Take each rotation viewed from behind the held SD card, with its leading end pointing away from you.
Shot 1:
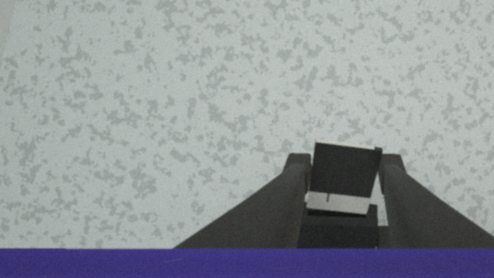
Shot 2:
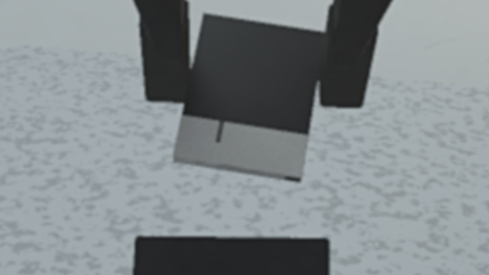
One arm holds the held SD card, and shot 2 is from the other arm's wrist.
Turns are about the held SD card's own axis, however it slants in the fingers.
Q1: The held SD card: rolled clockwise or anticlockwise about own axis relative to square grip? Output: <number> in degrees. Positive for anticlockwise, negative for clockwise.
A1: 0

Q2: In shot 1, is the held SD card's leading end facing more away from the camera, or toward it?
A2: away

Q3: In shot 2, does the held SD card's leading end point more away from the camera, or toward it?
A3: toward
